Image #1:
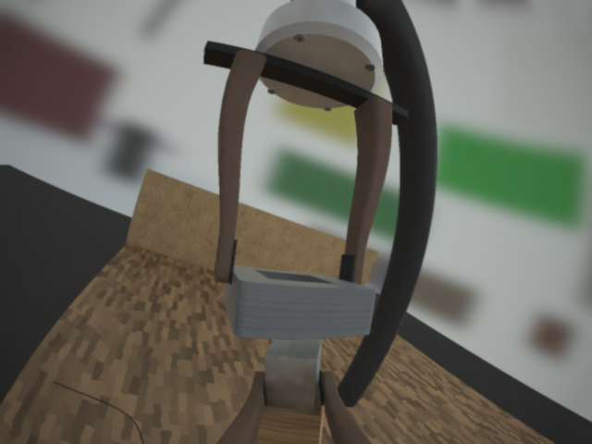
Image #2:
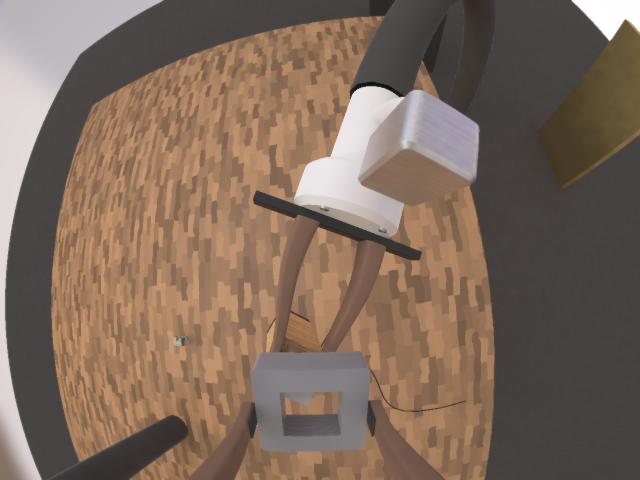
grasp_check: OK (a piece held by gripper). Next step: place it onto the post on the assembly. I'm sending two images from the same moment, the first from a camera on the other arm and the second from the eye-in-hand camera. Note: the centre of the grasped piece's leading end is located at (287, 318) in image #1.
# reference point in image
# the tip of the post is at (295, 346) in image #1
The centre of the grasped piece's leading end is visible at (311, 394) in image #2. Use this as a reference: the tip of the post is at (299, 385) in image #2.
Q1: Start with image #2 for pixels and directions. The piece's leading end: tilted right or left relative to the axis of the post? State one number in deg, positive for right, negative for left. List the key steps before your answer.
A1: Leading end at (311, 394)
10 mm back along its center line: (311, 406)
If it were straight, that would be at (314, 406)
The difference has a component of 2.9 px left
At about 2.24 px/mm, that's 2.9 / 2.24 = 1.3 mm
Its back end leans asin(1.3 / 10) = 7° that way, so its leading end points right
Answer: +7
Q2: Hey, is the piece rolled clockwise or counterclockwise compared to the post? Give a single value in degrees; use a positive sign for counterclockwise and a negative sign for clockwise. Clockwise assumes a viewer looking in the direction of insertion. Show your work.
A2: Across its leading end, its midline runs from (262, 393) to (360, 392)
Matched to the post, that would run from (266, 373) to (352, 411)
So it's rolled about 30° counterclockwise
Answer: +30
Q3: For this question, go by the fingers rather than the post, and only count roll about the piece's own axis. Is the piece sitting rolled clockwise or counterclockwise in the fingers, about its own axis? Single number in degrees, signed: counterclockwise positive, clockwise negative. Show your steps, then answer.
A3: Across its leading end, its midline runs from (262, 393) to (360, 392)
Square in the fingers, that would run from (262, 393) to (360, 392)
So it's rolled about 0°
Answer: 0
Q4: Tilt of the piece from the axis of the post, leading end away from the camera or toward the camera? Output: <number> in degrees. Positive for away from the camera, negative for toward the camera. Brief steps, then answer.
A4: If it were straight, the piece would be seen about 33° from end-on
It's seen about 34° from end-on
Its back end leans 34 - 33 = 1° away from the camera, so its leading end points toward the camera
Answer: -1
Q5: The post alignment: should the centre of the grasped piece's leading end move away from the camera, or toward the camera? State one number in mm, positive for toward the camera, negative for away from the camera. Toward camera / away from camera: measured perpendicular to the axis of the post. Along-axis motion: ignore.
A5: -1.7
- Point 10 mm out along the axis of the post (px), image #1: (295, 325)
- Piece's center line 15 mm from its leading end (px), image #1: (292, 281)
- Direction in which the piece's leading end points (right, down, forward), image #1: [-0.12, 0.98, -0.15]
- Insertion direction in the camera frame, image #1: [-0.01, 1.00, -0.08]
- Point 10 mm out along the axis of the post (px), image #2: (301, 394)
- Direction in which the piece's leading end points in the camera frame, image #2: [-0.03, 0.01, 1.00]
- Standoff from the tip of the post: 14.5 mm
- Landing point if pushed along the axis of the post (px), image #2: (307, 380)
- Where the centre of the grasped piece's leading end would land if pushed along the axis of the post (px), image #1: (287, 349)
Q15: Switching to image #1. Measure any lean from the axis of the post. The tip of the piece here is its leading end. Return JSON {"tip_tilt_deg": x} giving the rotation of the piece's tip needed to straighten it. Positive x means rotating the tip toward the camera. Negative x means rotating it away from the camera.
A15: {"tip_tilt_deg": -4}
